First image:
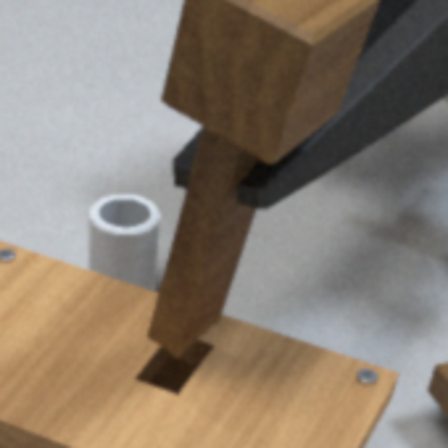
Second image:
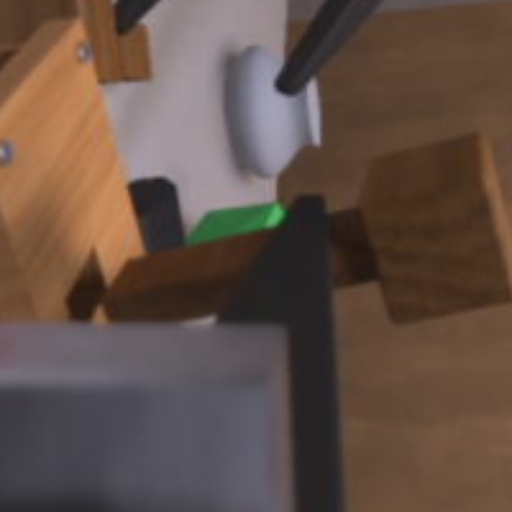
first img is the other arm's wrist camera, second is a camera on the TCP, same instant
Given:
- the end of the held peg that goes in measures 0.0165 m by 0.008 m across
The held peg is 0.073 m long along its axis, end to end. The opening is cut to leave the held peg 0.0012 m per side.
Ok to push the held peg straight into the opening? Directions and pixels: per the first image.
Not yet. Tilt the held peg's back end 8.8° left and 3.3° to the far side, pivoting on its leading end. Twist it 7.9° counterclockwise, as seen from its back end. Move the held peg 1.1 mm left and 2.2 mm to the near side. Then push it straight in.
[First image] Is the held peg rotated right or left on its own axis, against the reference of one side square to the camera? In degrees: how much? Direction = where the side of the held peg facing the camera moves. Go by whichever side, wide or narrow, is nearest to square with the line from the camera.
22.6° left
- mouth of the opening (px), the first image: [175, 362]
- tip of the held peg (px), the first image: [183, 329]
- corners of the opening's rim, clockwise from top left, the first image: [172, 330], [215, 345], [178, 395], [133, 379]
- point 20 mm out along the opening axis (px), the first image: [182, 283]
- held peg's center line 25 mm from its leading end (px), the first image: [213, 231]
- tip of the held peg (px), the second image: [119, 297]
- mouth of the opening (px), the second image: [87, 293]
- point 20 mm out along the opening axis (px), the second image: [189, 285]
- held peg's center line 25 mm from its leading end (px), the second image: [244, 269]
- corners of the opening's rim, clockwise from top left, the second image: [94, 244], [107, 287], [79, 346], [64, 300]
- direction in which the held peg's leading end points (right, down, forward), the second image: [-0.96, 0.22, 0.18]
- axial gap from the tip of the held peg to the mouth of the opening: 7.2 mm
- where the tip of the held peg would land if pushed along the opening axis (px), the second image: [83, 300]
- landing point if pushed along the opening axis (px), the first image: [180, 356]
